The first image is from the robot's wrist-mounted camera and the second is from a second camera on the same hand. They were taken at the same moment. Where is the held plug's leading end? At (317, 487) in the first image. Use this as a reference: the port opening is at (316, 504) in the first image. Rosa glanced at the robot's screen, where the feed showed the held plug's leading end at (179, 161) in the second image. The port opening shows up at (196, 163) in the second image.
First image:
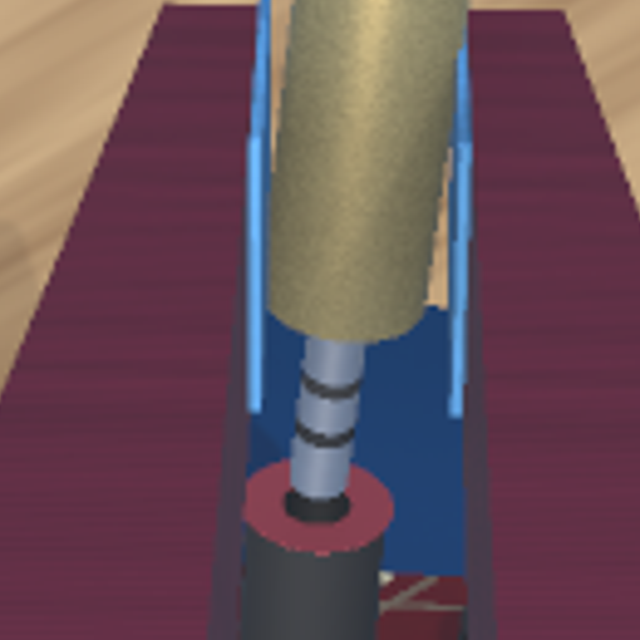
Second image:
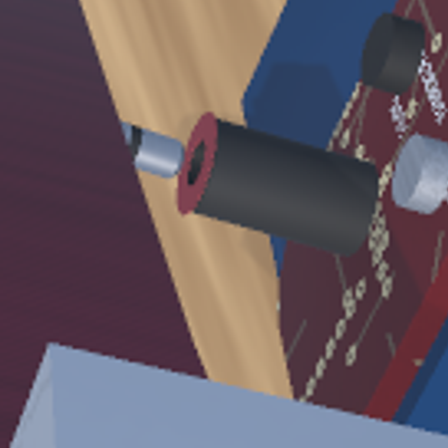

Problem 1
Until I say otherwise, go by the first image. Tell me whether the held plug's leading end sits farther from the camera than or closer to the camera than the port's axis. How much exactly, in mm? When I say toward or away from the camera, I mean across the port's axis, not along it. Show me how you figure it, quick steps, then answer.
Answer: The first image: leading end at (317, 487), port at (316, 504)
The second image: leading end at (179, 161), port at (196, 163)
Let g be the gap along the axis, d the offset away from the first image's camera, and s the offset to the right in the first image
s ≈ 0.0 mm
In the first image it looks 1.0 mm out along the axis: 0.8 g + 0.6 d = 1.0
In the second image it looks 0.3 mm across the axis (down is positive): -0.53 d - 0.85 s = 0.3
Solving: g = 1.7 mm, d = -0.6 mm
=> 0.6 mm closer
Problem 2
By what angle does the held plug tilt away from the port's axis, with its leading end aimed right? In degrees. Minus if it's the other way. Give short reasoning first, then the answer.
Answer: Leading end at (317, 487)
30 mm back along its center line: (373, 56)
If it were straight, that would be at (346, 54)
The difference has a component of 27.3 px right
At about 17.84 px/mm, that's 27.3 / 17.84 = 1.5 mm
Its tail end leans asin(1.5 / 30) = 3° that way, so its leading end points left
=> -3
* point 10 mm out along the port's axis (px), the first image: (325, 368)
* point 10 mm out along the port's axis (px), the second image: (87, 132)
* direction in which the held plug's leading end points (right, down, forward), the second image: [0.94, 0.32, 0.12]
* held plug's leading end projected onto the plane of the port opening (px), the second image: (197, 166)
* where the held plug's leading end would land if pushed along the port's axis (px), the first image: (315, 509)
